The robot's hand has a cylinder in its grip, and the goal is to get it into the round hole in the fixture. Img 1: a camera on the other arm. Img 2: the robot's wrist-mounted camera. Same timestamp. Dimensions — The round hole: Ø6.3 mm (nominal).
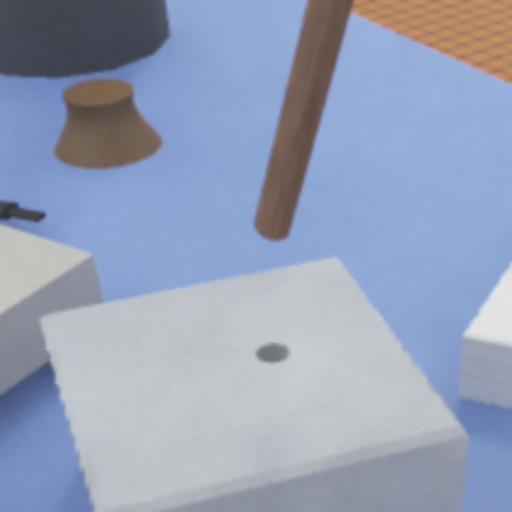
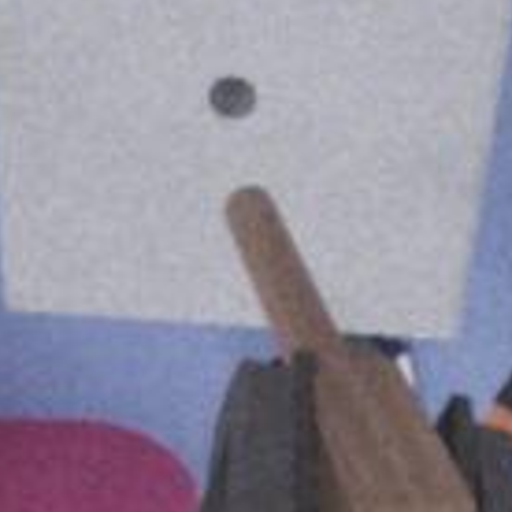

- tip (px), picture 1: (270, 232)
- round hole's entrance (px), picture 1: (272, 353)
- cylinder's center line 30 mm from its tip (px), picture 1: (321, 36)
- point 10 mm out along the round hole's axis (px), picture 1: (268, 301)
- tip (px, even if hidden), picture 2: (248, 207)
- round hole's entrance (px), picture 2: (232, 97)
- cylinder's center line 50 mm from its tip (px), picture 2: (343, 418)
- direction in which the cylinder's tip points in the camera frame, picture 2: [-0.20, -0.48, 0.85]
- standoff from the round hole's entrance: 23.1 mm
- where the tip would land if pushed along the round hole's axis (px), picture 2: (255, 96)
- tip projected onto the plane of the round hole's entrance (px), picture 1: (280, 360)
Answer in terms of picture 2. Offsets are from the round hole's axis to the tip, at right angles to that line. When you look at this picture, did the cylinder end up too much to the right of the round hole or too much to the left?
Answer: right
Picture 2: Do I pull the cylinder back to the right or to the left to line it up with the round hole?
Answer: left
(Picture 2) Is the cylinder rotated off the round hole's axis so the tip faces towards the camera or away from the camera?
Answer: away
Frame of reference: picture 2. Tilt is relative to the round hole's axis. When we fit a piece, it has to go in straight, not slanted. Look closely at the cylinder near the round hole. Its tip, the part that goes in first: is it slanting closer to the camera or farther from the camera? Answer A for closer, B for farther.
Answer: B
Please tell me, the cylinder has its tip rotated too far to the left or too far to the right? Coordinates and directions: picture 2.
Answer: Too far to the left.
